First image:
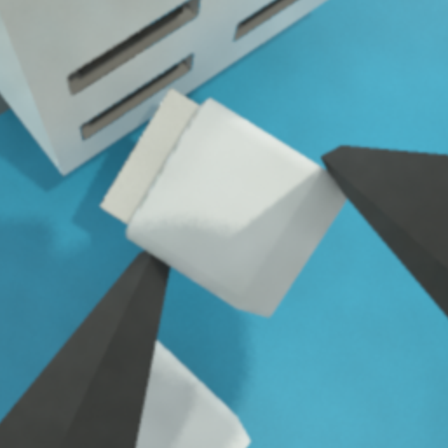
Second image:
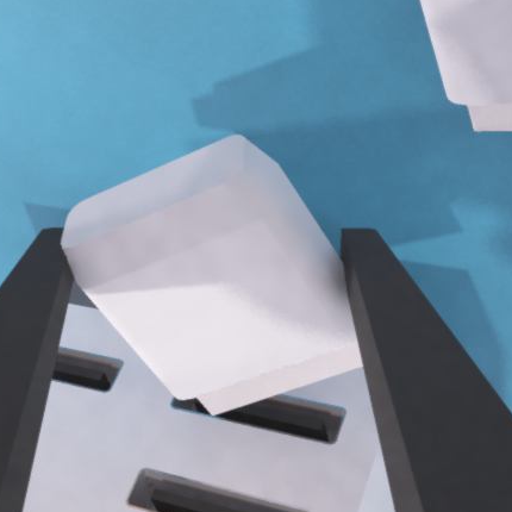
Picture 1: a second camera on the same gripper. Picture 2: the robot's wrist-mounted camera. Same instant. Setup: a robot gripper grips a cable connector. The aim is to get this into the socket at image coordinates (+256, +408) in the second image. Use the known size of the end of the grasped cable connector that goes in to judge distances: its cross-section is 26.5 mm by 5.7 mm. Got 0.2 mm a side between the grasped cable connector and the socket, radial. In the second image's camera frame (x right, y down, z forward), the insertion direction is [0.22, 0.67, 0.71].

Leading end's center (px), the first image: [137, 149]
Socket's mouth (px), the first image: [138, 96]
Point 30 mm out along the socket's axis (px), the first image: [233, 213]
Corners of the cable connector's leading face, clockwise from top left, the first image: [170, 86], [174, 93], [106, 207], [99, 206]
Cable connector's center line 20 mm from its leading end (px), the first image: [223, 203]
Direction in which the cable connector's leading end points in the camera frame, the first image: [-0.84, -0.54, 0.05]
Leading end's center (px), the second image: [290, 376]
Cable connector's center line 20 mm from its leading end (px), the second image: [223, 288]
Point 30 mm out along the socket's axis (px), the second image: [216, 286]
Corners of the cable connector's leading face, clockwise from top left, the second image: [213, 388], [372, 334], [374, 363], [211, 417]
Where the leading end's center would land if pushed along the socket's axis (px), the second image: [298, 407]
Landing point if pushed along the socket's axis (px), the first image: [112, 118]
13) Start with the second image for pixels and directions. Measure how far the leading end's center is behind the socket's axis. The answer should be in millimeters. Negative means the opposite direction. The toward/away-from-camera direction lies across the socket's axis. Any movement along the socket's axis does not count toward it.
-2
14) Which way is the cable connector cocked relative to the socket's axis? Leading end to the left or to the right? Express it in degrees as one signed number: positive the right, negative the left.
16
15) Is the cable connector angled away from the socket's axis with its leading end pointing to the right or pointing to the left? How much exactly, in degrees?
16° right
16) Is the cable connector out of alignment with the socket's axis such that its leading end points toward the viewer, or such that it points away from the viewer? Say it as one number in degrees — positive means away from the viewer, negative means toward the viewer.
-12
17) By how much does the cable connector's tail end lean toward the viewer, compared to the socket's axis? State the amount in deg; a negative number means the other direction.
-12
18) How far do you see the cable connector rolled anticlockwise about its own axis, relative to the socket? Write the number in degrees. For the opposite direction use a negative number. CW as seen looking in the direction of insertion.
21
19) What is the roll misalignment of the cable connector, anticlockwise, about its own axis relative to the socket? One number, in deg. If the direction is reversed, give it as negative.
21
